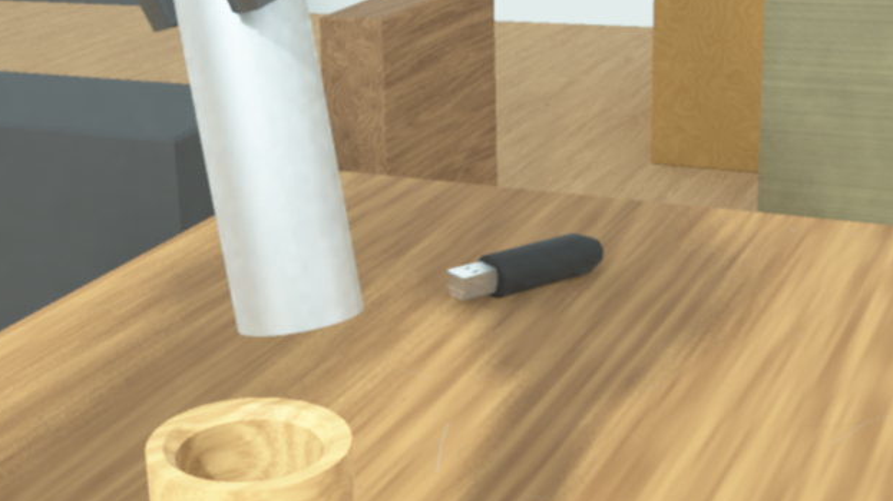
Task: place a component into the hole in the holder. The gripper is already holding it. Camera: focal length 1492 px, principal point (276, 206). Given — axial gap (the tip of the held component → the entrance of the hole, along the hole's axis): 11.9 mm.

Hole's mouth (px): (248, 441)
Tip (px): (300, 318)
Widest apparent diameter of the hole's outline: 149 px
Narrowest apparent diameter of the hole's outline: 66 px
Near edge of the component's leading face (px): (301, 331)
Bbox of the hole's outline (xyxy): [174, 409, 322, 476]
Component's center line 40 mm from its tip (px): (251, 60)
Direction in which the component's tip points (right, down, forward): [0.18, 0.98, 0.12]
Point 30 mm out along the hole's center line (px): (234, 245)
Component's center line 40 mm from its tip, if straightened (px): (285, 62)
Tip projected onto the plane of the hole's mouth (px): (305, 389)
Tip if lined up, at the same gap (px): (243, 365)
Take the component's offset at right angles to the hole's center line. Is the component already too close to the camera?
No
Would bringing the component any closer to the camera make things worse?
No
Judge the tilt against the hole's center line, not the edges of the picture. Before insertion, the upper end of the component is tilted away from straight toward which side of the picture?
Left
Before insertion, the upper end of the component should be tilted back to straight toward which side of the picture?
Right
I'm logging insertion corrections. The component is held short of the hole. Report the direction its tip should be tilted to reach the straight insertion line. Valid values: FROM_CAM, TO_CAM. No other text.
FROM_CAM
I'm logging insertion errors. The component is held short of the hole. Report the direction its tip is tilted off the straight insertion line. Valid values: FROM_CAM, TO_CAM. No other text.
TO_CAM
